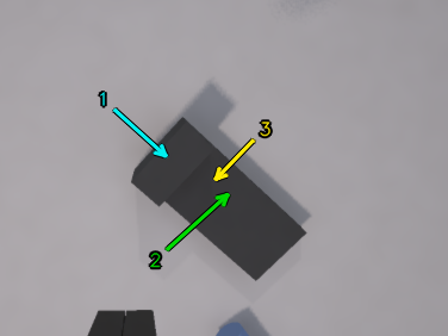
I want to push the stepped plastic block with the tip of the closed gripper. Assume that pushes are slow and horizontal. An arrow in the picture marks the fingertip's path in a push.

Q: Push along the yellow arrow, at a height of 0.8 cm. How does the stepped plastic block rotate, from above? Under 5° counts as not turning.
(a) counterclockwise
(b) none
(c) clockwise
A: b
